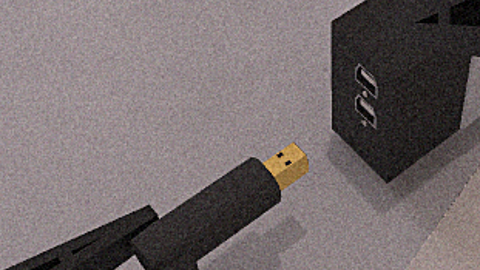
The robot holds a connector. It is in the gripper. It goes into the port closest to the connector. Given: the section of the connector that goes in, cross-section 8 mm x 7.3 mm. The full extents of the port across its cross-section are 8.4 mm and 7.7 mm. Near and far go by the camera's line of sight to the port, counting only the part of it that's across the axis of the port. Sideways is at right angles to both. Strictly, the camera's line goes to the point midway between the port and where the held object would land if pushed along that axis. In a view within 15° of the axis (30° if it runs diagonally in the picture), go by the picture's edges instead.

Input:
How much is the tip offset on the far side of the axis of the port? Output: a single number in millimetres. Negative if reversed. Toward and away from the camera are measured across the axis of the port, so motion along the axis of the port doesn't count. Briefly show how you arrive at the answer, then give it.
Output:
Tip at (300, 155), port at (365, 109)
Gap along the axis ≈ 24.5 mm
Pushed straight in, it lands at (365, 109)
Its miss has a component of 0.0 px away from the camera
Scale that way ≈ 1.33 px/mm
Offset = 0.0 / 1.33 = 0.0 mm
Answer: 0.0
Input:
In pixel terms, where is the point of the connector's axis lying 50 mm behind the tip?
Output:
(149, 260)
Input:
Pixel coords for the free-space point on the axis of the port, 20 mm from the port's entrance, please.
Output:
(312, 146)
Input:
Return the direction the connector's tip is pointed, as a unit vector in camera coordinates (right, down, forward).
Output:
[0.74, -0.47, 0.47]
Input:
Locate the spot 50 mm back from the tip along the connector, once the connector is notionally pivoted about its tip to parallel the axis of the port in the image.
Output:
(149, 259)
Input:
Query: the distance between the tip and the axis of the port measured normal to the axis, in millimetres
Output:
0.0 mm
